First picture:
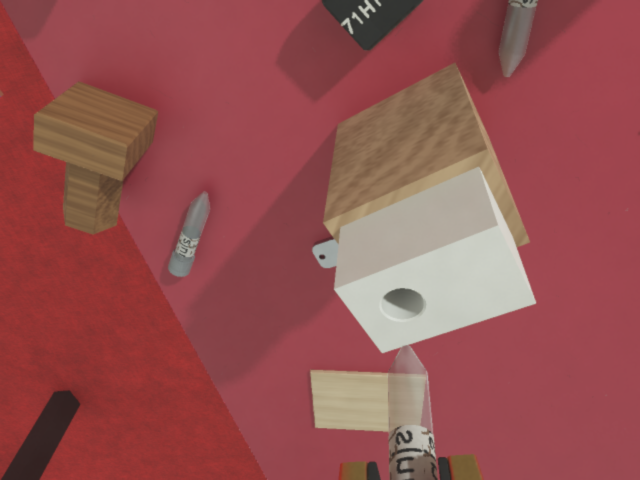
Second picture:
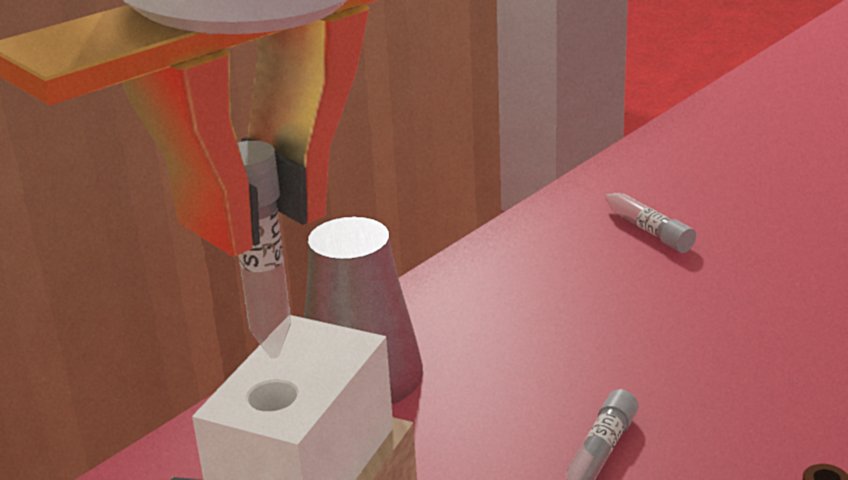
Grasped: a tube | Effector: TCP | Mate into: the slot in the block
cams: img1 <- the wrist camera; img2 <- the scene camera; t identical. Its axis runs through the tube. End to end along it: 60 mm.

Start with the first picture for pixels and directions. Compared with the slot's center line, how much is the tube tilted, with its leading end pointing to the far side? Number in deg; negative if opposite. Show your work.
If it were straight, the tube would be seen about 48° from end-on
It's seen about 48° from end-on
Its tail end leans 48 - 48 = 0°
=> 0
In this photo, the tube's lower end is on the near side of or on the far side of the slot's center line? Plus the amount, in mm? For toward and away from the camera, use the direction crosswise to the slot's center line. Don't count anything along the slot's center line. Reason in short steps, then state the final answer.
The first picture: leading end at (406, 348), slot at (402, 305)
The second picture: leading end at (274, 355), slot at (272, 395)
Let g be the gap along the axis, d the offset away from the first picture's camera, and s the offset to the right in the first picture
s ≈ 0.3 mm
In the first picture it looks 12.4 mm out along the axis: 0.69 g + 0.72 d = 12.4
In the second picture it looks 10.2 mm out along the axis: 0.81 g - 0.51 d + 0.31 s = 10.2
Solving: g = 14.5 mm, d = 3.3 mm
=> far side, 3.3 mm
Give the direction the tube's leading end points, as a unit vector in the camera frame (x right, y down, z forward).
[0.09, -0.59, 0.80]
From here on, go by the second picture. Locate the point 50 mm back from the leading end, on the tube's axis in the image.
(251, 188)
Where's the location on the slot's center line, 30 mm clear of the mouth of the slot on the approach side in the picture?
(259, 302)
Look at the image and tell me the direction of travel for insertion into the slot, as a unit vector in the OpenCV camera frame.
[0.05, 0.86, 0.50]
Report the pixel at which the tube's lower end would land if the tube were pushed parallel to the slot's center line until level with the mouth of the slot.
(280, 399)
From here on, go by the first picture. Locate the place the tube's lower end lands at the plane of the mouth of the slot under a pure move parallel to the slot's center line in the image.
(404, 312)
